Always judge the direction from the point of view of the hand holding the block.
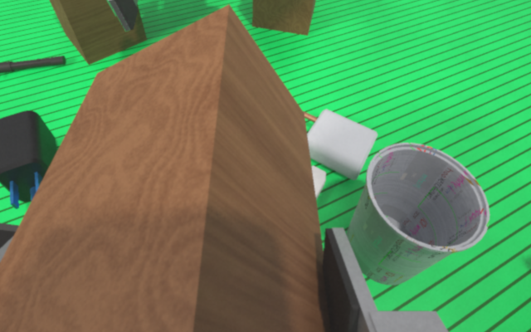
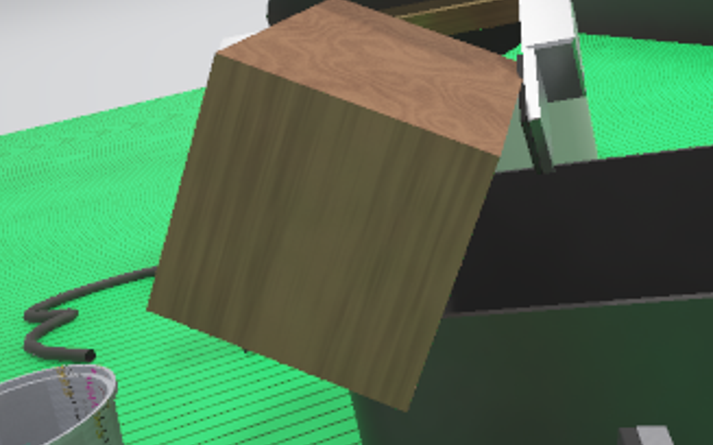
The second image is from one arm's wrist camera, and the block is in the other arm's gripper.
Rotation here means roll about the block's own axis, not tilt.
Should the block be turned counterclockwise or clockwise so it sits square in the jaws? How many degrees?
Clockwise, 30.5°
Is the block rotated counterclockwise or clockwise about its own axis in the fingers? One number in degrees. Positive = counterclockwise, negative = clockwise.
30.5
